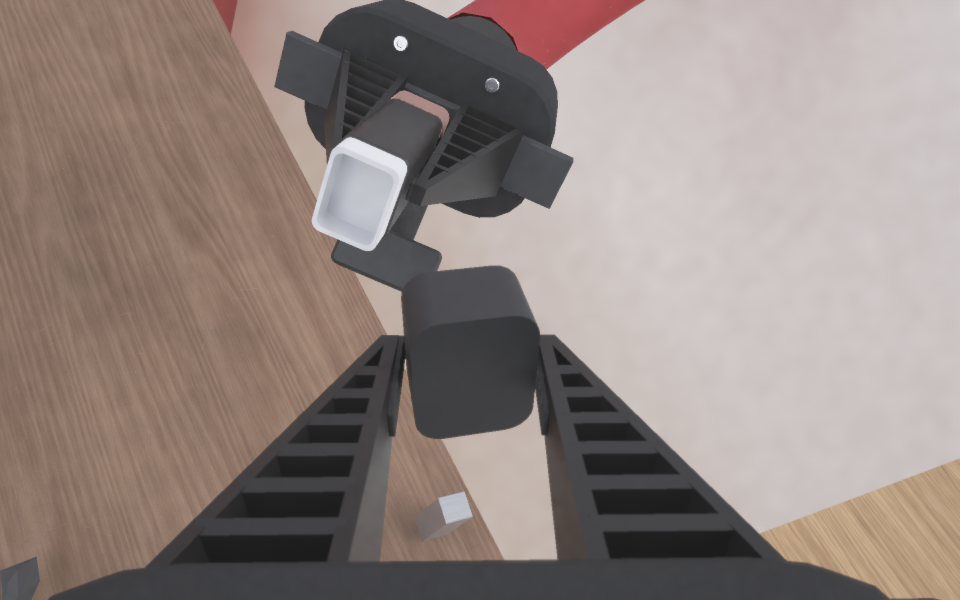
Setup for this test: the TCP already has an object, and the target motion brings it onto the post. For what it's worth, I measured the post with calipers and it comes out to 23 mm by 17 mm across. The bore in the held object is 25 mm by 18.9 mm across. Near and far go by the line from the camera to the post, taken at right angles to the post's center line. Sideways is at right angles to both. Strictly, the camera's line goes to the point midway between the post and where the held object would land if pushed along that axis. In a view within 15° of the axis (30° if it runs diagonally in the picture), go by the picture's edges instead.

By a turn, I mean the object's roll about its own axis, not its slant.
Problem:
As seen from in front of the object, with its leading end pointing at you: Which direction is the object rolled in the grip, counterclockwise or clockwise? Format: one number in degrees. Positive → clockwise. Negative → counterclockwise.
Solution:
0
